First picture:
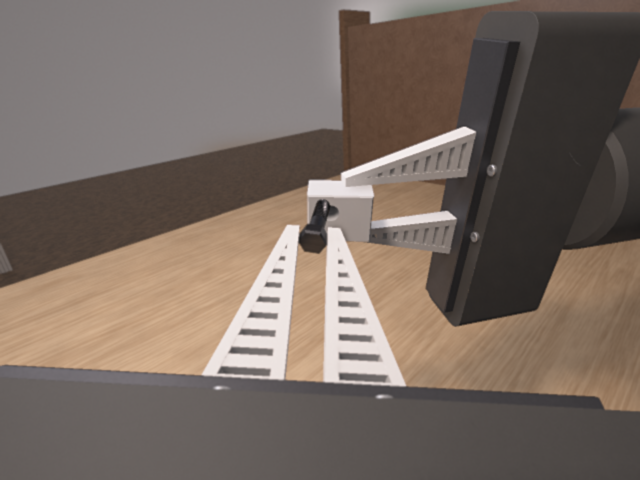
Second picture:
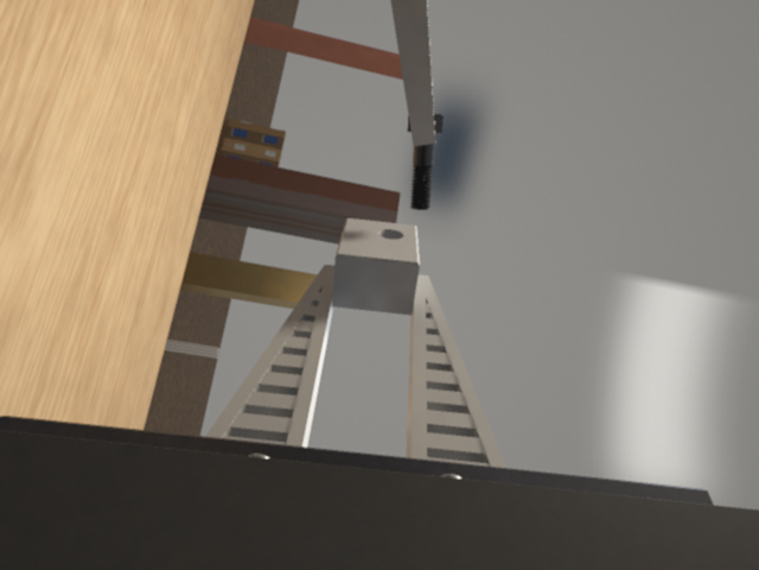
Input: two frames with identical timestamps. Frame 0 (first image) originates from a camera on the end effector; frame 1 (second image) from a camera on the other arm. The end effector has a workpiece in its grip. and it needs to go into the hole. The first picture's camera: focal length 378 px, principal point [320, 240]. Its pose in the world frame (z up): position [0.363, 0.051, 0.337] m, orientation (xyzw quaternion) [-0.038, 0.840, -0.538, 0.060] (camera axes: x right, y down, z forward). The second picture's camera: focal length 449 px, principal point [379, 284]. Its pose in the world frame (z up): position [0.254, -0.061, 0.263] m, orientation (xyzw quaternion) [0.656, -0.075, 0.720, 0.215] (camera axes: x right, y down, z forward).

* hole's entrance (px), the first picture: [330, 213]
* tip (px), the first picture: [323, 205]
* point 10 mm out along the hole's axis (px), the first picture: [330, 224]
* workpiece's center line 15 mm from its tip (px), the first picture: [317, 225]
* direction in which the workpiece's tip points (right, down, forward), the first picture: [0.16, -0.58, 0.80]
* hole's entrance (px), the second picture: [391, 234]
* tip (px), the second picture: [420, 208]
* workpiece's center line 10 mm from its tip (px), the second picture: [422, 173]
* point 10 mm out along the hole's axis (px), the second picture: [394, 201]
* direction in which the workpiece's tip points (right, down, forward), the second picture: [-0.03, 0.93, 0.37]
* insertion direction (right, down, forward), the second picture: [-0.10, 0.87, 0.48]
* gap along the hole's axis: 8 mm
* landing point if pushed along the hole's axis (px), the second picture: [416, 233]
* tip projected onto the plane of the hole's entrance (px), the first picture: [323, 196]
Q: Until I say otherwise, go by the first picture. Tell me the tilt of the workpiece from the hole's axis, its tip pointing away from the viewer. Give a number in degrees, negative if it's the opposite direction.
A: -4.5
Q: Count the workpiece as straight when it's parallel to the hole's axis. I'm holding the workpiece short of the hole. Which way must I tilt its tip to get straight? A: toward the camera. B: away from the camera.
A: B
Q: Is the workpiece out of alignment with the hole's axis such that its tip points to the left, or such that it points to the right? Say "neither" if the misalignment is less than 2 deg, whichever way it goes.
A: right
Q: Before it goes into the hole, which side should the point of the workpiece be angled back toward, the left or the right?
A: It should be angled back toward the left.
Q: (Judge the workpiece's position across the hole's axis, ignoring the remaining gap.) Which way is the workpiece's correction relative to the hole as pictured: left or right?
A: Right
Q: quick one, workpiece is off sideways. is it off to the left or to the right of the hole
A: to the left
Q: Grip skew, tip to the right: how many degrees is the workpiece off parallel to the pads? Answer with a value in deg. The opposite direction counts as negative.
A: 7.8
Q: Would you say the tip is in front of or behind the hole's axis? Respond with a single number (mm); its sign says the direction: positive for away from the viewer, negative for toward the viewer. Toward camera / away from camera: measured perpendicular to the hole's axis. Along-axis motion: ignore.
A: -8
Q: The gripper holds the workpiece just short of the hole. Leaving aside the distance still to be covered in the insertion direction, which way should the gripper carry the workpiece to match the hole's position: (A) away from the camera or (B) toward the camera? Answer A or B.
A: A
